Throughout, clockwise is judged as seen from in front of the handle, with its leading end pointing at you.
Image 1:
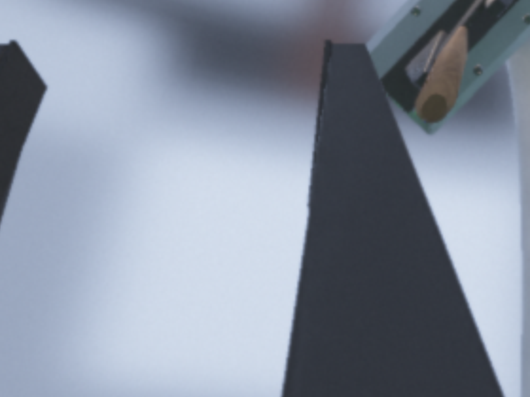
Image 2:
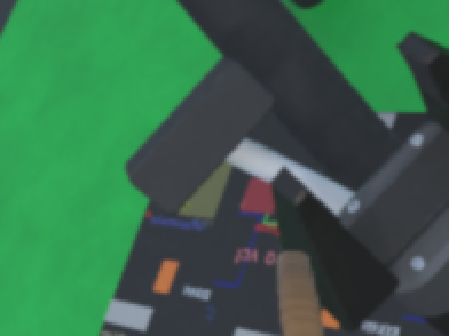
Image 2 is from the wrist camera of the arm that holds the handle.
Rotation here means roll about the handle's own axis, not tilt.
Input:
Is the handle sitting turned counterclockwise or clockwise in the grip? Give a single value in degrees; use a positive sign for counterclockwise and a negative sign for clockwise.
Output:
5.9
